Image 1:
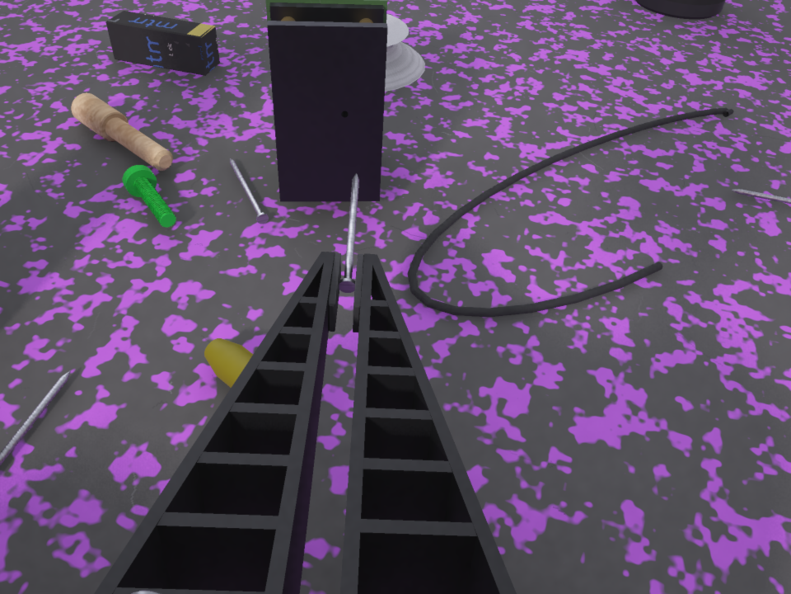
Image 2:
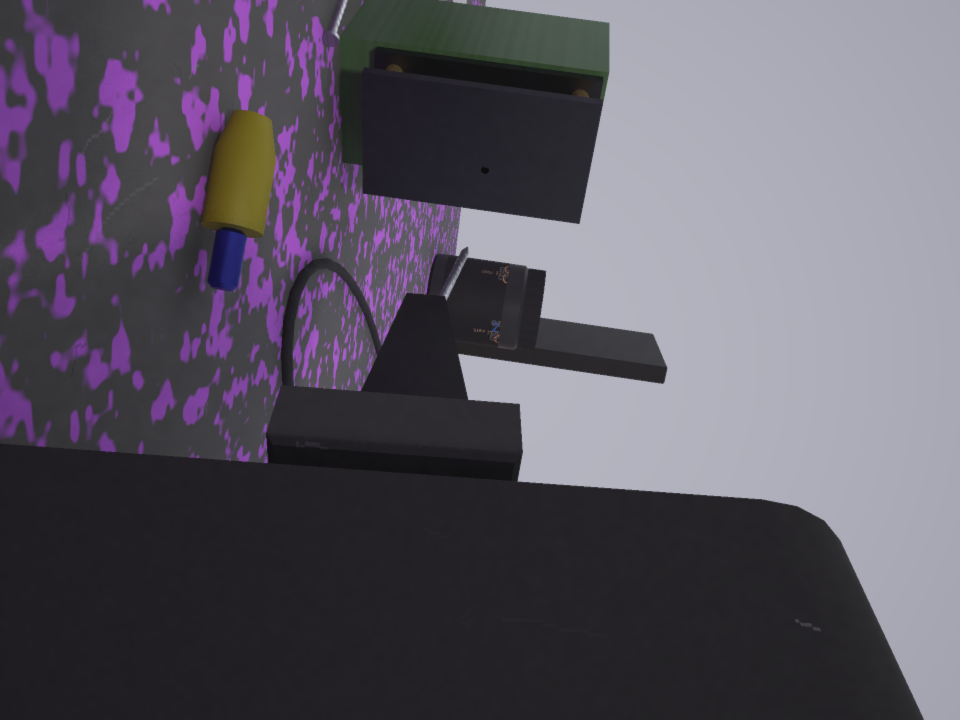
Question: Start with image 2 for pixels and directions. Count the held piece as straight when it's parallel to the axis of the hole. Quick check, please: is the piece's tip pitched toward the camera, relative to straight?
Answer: No
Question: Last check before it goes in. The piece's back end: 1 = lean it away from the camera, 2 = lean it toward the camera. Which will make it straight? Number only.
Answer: 1
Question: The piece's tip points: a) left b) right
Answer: b
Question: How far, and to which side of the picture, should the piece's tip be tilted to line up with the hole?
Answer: 6° to the left
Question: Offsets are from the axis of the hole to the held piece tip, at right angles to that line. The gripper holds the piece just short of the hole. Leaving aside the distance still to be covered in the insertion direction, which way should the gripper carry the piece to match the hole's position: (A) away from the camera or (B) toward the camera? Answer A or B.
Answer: B
